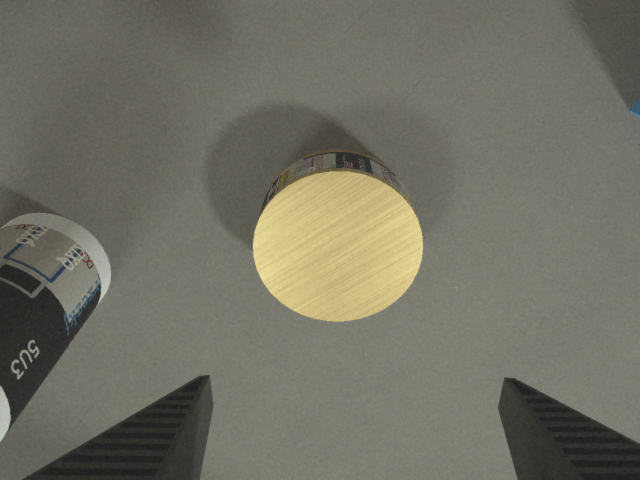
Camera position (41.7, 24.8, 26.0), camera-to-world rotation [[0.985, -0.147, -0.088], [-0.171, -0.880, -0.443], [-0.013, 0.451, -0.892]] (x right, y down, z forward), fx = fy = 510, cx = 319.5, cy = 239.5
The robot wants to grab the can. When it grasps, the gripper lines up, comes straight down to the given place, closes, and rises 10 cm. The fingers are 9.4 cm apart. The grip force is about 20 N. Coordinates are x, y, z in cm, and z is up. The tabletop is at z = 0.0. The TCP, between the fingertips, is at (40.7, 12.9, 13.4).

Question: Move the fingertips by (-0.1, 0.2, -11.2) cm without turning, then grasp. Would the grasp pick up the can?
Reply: Yes

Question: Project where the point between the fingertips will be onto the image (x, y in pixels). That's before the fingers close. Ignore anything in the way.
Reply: (341, 235)
